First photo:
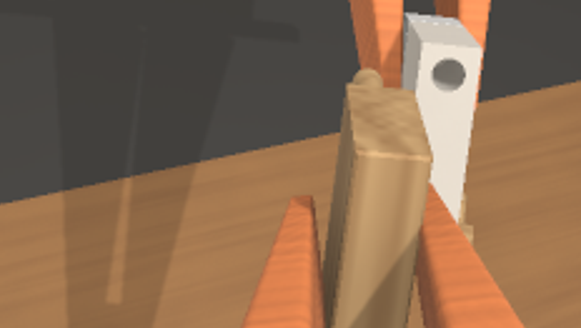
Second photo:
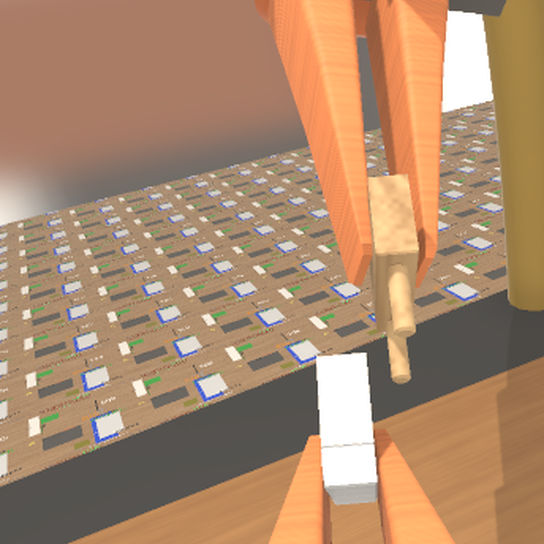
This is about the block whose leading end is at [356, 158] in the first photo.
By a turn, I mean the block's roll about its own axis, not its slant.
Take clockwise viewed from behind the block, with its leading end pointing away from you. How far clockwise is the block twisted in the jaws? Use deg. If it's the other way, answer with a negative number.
+12
